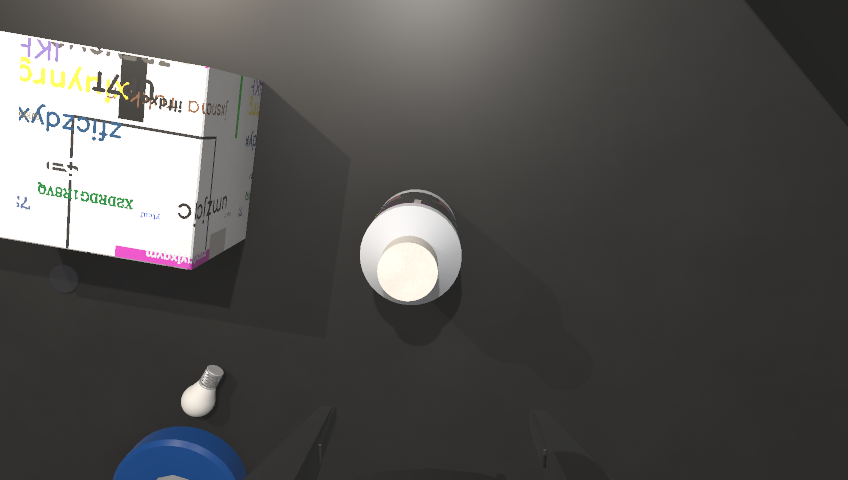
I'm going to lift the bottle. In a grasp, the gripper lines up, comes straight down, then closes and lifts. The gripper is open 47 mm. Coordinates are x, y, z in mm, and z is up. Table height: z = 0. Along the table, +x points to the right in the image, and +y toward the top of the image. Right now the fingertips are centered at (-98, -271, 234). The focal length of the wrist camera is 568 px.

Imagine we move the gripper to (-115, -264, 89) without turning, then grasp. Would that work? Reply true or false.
true

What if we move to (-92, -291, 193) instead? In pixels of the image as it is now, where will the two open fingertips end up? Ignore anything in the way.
(379, 407) and (526, 410)

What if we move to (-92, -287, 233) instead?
(360, 468) and (547, 473)

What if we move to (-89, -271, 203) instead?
(382, 361) and (541, 365)
